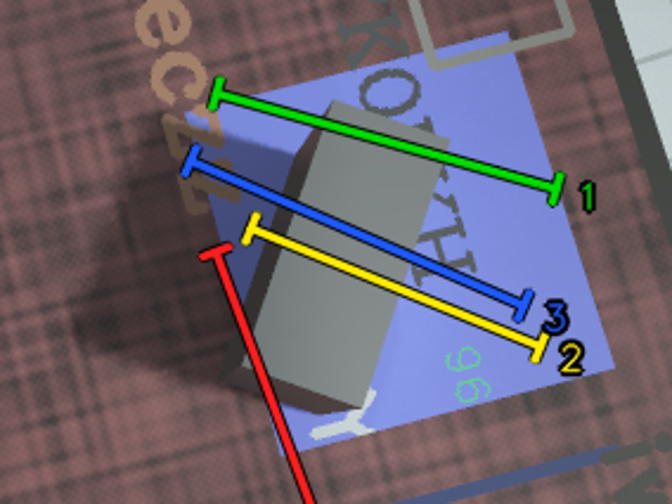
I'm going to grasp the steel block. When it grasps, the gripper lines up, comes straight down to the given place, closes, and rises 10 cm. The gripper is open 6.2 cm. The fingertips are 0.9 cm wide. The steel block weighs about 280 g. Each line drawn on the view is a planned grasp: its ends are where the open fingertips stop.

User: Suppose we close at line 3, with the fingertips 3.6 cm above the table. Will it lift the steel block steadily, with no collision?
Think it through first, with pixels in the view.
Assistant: Open fingertips: [190, 161] and [523, 305]
Way in: clear.
Between the pads: nothing. They close 0.5 cm short of it.
Answer: No.
